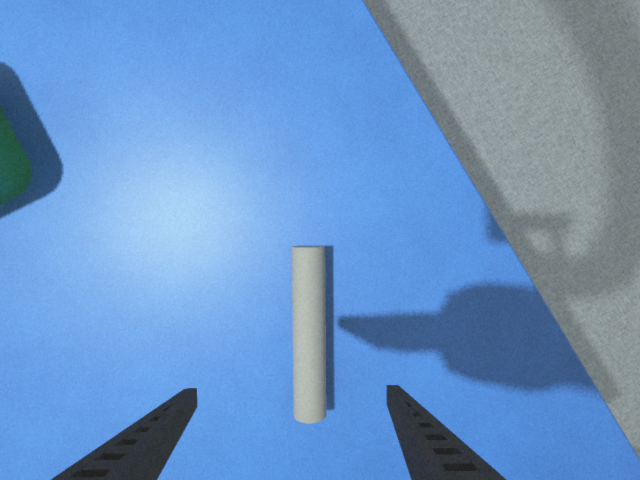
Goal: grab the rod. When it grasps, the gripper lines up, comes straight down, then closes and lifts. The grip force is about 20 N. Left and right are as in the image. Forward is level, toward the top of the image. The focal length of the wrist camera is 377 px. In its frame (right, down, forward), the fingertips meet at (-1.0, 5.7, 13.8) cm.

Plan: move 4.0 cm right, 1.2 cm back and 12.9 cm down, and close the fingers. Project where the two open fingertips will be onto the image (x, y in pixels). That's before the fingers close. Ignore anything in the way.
(312, 328) and (409, 326)

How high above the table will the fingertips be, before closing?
1.0 cm

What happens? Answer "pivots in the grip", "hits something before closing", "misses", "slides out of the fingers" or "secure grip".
hits something before closing
